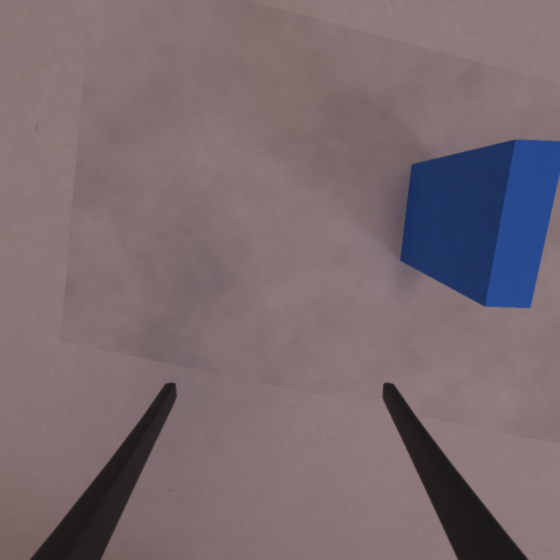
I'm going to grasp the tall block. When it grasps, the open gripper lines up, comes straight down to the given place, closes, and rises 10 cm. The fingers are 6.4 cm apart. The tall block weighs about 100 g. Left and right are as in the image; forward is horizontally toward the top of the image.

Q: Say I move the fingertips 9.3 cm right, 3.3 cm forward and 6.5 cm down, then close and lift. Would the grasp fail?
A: No.

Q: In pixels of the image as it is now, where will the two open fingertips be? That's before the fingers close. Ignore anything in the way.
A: (408, 250) and (545, 251)

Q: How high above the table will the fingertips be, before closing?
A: 7.0 cm

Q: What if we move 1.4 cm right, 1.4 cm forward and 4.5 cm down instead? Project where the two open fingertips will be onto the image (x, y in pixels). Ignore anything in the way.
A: (238, 302) and (388, 303)

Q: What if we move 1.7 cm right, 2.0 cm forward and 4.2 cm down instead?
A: (244, 292) and (398, 292)

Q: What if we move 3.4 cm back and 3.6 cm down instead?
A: (206, 413) and (353, 413)
